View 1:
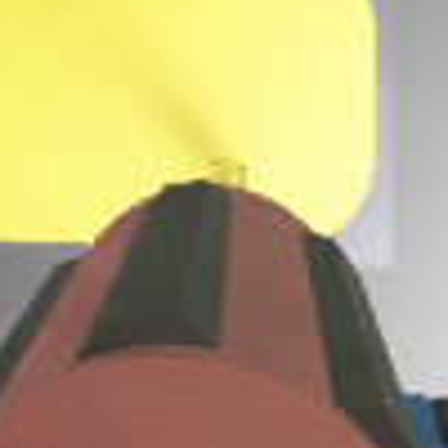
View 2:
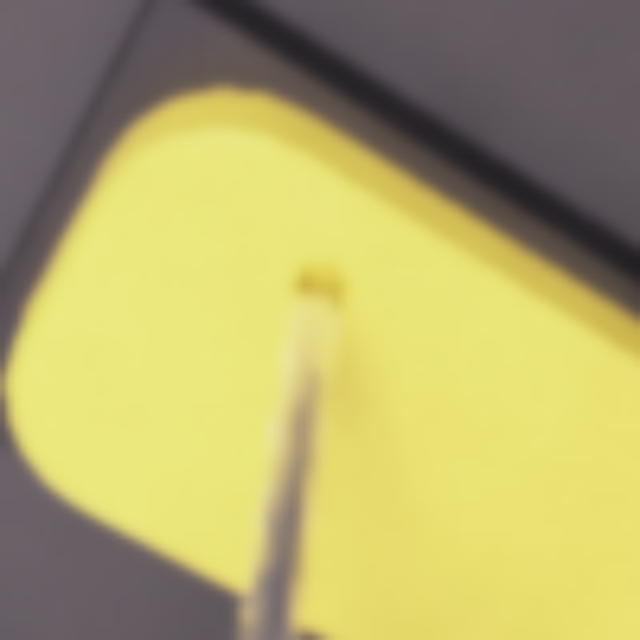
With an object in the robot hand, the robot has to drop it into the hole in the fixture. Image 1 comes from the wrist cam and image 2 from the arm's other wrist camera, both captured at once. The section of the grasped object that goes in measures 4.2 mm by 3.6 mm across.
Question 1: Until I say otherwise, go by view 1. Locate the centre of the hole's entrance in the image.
(228, 176)
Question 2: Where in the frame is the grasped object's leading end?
(227, 179)
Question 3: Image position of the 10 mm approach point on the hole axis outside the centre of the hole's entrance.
(227, 186)
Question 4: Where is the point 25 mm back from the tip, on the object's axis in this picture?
(224, 209)
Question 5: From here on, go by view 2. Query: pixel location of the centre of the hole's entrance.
(320, 289)
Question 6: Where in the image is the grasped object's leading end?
(316, 317)
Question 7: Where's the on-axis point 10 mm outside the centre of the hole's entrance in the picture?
(309, 359)
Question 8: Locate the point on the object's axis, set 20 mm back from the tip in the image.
(294, 464)
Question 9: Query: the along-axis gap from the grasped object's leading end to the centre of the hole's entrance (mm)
3.9
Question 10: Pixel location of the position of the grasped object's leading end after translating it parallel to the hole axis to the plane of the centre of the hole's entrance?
(320, 289)
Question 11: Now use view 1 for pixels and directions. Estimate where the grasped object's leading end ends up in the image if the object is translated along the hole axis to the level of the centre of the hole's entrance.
(228, 175)
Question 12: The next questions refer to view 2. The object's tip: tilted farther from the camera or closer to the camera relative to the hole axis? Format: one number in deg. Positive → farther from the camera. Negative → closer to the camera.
0
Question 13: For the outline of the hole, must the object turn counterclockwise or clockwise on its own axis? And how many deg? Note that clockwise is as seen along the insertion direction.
Unclear from this view: probably between 21 degrees clockwise and 10 degrees counterclockwise. I'd look again from closer, or from another side.
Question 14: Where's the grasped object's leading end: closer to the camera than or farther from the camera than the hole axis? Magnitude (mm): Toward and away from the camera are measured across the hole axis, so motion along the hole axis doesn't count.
0.1 mm farther
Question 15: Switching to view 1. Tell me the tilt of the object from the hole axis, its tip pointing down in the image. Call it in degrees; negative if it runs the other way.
0
